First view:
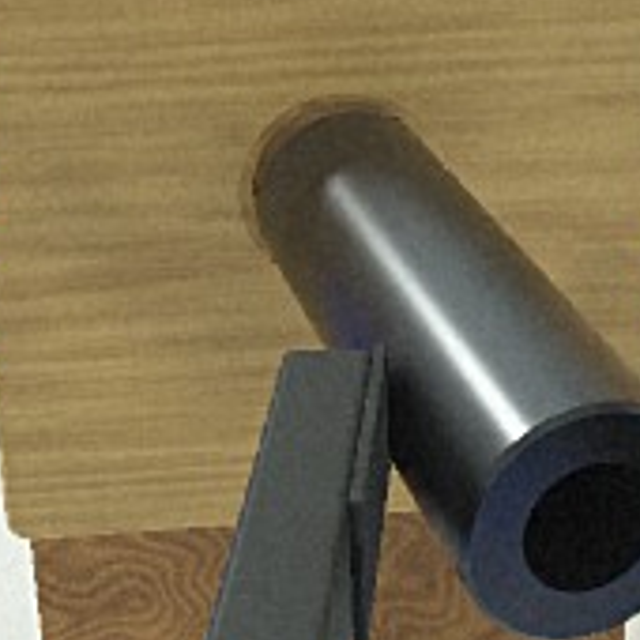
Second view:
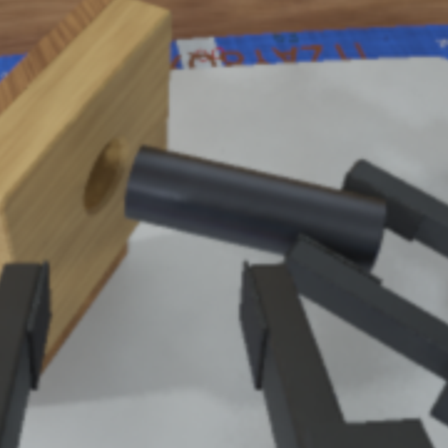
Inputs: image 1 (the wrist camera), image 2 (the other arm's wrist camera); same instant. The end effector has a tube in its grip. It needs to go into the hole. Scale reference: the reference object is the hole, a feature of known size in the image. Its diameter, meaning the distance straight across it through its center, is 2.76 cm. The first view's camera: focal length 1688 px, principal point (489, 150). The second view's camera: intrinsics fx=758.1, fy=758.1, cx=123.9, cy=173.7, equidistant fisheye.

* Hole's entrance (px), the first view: (345, 192)
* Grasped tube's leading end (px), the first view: (348, 200)
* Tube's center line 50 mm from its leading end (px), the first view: (465, 357)
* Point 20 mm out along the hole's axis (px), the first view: (353, 246)
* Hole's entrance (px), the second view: (106, 175)
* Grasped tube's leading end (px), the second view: (135, 181)
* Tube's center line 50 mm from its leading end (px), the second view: (273, 214)
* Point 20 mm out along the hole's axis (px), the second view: (154, 196)
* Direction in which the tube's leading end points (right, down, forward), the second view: [-0.95, -0.22, 0.21]
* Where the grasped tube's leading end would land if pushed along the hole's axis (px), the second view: (106, 168)
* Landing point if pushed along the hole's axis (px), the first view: (344, 169)
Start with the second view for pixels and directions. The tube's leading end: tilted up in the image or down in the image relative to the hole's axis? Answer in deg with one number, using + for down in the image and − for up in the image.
+10
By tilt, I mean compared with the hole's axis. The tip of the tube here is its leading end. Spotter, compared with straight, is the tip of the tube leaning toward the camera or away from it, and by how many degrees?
Toward the camera, 8°
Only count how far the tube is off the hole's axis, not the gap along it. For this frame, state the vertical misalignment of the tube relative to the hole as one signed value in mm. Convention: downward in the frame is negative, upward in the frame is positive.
+2 mm
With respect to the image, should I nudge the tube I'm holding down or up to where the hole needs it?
down
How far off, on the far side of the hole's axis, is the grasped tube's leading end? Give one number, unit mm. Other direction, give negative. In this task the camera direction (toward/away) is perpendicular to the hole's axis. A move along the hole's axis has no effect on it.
-3
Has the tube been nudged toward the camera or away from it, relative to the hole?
Toward it
